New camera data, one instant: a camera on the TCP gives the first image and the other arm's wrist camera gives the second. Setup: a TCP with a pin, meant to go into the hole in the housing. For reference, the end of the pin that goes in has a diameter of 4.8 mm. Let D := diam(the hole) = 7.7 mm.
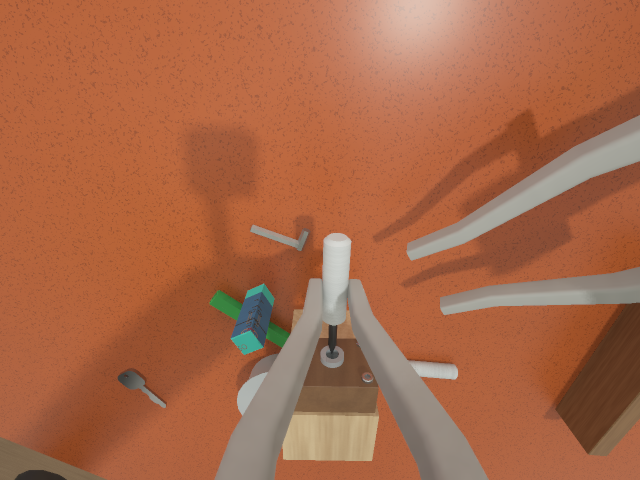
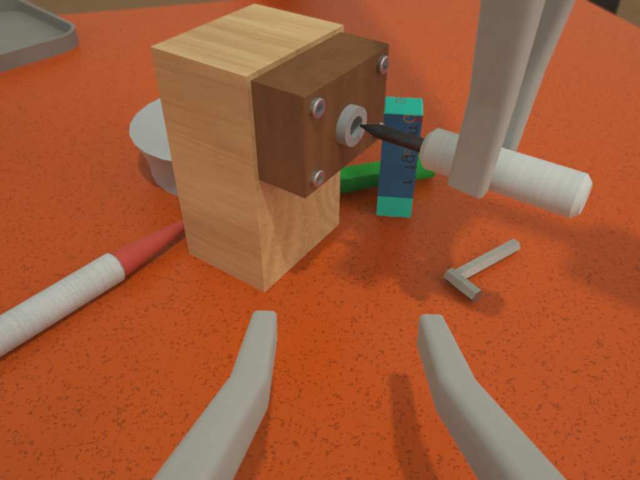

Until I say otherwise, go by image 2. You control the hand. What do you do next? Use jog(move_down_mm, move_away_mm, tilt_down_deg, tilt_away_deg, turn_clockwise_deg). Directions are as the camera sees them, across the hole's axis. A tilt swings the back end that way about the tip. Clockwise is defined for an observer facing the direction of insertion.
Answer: jog(1.0, 0.1, 0, 0, 0)
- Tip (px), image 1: [331, 353]
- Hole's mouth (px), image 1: [332, 353]
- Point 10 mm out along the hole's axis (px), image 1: [332, 340]
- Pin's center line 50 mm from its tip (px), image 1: [335, 281]
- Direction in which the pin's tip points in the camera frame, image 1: [-0.02, 0.90, 0.44]
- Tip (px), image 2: [360, 125]
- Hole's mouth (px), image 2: [356, 127]
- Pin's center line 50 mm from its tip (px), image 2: [501, 171]
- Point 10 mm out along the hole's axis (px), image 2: [381, 135]
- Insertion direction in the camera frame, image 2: [-0.82, -0.36, 0.44]
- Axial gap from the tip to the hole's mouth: 1 mm
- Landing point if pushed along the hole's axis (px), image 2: [357, 124]
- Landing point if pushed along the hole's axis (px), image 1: [331, 354]
